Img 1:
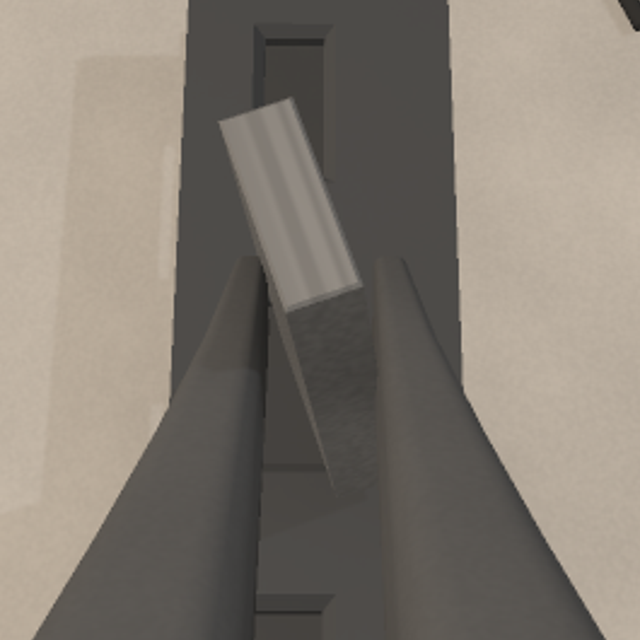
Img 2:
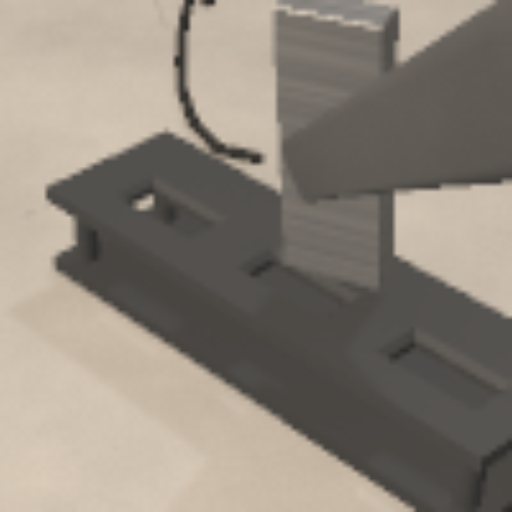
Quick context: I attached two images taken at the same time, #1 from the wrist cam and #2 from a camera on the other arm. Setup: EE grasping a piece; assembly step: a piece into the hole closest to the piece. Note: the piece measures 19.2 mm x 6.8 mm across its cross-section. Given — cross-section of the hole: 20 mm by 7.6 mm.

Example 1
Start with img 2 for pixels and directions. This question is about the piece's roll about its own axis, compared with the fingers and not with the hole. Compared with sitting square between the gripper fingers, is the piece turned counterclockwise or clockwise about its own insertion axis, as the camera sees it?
Counterclockwise
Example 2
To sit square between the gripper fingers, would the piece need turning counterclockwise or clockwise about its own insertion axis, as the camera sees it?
Clockwise
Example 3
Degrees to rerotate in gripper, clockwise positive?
+18.4°
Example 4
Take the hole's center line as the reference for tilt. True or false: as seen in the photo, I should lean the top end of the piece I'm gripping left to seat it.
False
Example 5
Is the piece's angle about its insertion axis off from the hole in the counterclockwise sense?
Yes.
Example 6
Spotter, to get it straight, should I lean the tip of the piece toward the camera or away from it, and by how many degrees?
Toward the camera, 3.9°
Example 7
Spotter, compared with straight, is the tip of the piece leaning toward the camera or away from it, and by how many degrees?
Away from the camera, 3.9°
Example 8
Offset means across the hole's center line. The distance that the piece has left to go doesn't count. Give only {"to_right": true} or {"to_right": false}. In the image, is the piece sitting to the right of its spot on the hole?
{"to_right": true}
